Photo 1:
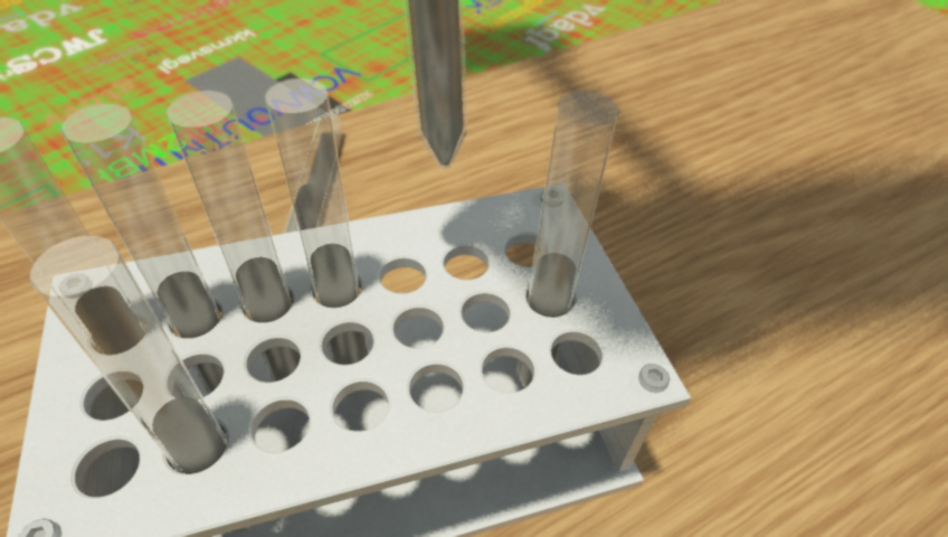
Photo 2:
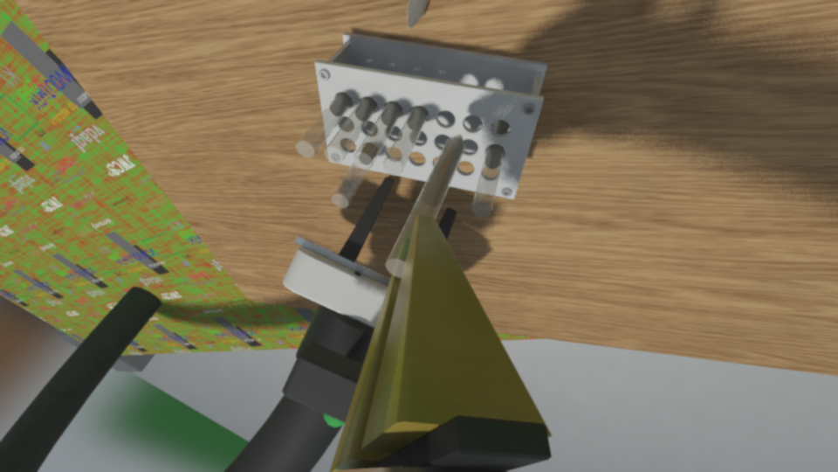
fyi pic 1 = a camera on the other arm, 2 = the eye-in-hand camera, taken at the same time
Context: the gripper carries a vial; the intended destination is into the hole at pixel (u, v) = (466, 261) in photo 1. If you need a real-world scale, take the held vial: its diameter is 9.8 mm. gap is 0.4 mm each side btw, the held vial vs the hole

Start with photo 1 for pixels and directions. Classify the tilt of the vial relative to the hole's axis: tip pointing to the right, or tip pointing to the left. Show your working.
Tip at [445, 165]
30 mm back along its center line: [435, 27]
If it were straight, that would be at [444, 28]
The difference has a component of 9.4 px to the left
At about 5.86 px/mm, that's 9.4 / 5.86 = 1.6 mm
Its tail end leans asin(1.6 / 30) = 3° that way, so its tip points to the right
Final answer: right
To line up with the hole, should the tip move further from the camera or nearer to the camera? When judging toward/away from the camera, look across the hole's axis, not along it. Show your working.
Photo 1: tip at [445, 165], hole at [466, 261]
Photo 2: tip at [459, 136], hole at [472, 124]
Let g be the gap along the axis, d the offset away from photo 1's camera, and s the offset to the right in photo 1
s ≈ -5.0 mm
In photo 1 it looks 19.6 mm out along the axis: 0.67 g + 0.74 d + 0.02 s = 19.6
In photo 2 it looks 7.1 mm out along the axis: 0.52 g - 0.85 d + 0.13 s = 7.1
Solving: g = 23.6 mm, d = 5.3 mm
Final answer: nearer
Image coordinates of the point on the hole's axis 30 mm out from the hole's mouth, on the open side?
[470, 157]
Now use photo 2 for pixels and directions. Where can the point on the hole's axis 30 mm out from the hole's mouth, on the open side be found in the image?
[462, 156]
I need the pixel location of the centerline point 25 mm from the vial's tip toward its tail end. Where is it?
[446, 165]
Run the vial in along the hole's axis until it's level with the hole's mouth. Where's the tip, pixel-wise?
[468, 112]
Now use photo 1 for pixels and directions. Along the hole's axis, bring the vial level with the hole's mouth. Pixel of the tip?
[445, 244]
